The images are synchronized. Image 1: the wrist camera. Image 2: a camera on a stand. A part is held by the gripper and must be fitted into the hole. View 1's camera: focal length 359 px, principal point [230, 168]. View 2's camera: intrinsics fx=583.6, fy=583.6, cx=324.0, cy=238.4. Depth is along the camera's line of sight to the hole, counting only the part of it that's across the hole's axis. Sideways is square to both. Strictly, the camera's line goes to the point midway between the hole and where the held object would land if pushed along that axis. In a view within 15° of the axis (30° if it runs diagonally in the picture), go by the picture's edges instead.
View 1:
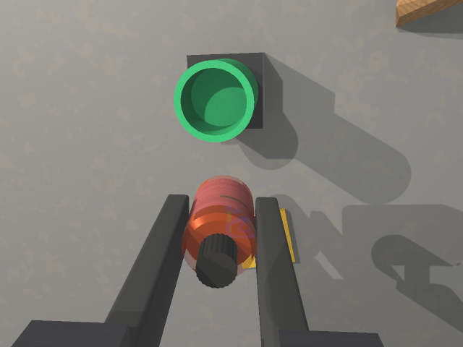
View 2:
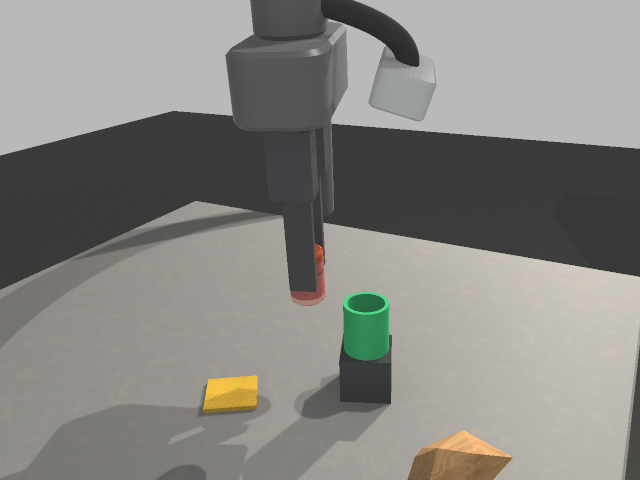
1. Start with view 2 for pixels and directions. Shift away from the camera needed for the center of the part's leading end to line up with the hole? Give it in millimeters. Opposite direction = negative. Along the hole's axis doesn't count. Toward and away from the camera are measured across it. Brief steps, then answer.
View 2: leading end at [308, 297], hole at [366, 302]
View 1: leading end at [224, 200], hole at [213, 102]
Let g be the gap along the axis, d the offset away from view 2's camera, and s the offset to the right in view 2
s ≈ -44.1 mm
In view 2 it looks 3.8 mm out along the axis: 0.87 g + 0.49 d + 0.03 s = 3.8
In view 1 it looks 24.2 mm out along the axis: 0.21 g + 0.84 d - 0.51 s = 24.2
Solving: g = 5.5 mm, d = 0.7 mm
Answer: -0.7

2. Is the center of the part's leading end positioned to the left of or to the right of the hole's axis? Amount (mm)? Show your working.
Leading end at [308, 297], hole at [366, 302]
Gap along the axis ≈ 5.1 mm
Pushed straight in, it lands at [308, 303]
Its miss has a component of 57.4 px to the left
Scale that way ≈ 1.3 px/mm
Offset = 57.4 / 1.3 = 44.2 mm
Answer: 44.2 mm left

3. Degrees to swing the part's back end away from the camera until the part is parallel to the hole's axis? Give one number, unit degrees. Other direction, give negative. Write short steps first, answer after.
If it were straight, the part would be seen about 62° from end-on
It's seen about 56° from end-on
Its back end leans 62 - 56 = 6° nearer to the camera, so its leading end points further from the camera
Answer: 6

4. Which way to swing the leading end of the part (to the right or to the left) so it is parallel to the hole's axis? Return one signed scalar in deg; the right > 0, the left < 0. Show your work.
Leading end at [308, 297]
10 mm back along its center line: [307, 286]
If it were straight, that would be at [307, 286]
The difference has a component of 0.2 px to the left
At about 1.32 px/mm, that's 0.2 / 1.32 = 0.2 mm
Its back end leans asin(0.2 / 10) = 1° that way, so its leading end points to the right
Answer: -1

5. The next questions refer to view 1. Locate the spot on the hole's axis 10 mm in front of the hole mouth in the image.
[209, 105]

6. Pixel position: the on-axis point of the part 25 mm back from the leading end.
[221, 226]

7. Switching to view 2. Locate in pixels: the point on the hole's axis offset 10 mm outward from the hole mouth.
[366, 291]

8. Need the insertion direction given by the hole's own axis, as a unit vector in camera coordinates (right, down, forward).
[0.03, 0.92, 0.39]

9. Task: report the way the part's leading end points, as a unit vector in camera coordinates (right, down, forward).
[0.05, 0.88, 0.47]

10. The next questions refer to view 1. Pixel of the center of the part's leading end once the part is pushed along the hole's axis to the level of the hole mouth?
[225, 196]

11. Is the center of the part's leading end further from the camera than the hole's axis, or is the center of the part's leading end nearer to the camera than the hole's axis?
Further

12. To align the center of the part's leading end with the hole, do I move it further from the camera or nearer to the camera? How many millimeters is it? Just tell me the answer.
36.1 mm nearer
